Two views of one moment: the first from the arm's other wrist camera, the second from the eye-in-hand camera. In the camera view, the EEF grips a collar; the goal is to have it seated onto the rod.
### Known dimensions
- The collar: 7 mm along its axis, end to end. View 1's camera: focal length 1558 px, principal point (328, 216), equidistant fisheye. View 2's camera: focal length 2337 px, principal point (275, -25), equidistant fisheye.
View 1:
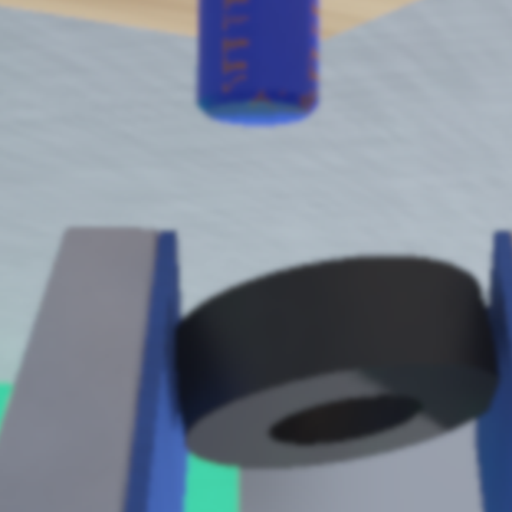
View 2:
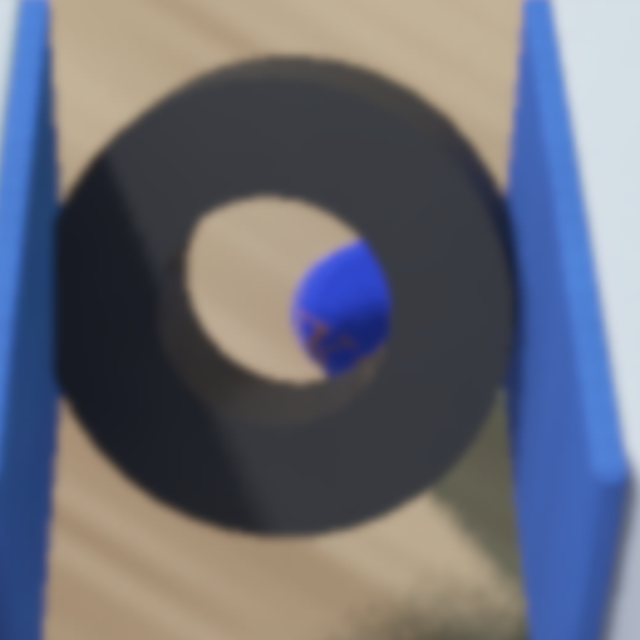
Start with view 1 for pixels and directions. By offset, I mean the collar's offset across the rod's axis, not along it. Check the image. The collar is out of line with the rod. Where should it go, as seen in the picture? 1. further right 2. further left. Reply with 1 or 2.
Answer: 2
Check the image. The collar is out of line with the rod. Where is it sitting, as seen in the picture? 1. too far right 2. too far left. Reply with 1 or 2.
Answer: 1
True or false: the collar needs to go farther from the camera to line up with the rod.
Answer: False
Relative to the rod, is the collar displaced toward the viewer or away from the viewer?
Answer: Away from the viewer
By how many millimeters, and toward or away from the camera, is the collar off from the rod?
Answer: 1.9 mm away from the camera.
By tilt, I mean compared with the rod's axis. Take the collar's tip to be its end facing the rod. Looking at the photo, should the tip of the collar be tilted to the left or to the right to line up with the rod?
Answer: To the right.
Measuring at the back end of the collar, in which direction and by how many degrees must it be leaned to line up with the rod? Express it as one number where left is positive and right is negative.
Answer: +10°
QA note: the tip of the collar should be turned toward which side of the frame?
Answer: Right
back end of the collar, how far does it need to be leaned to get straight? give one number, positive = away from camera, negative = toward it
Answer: +14°
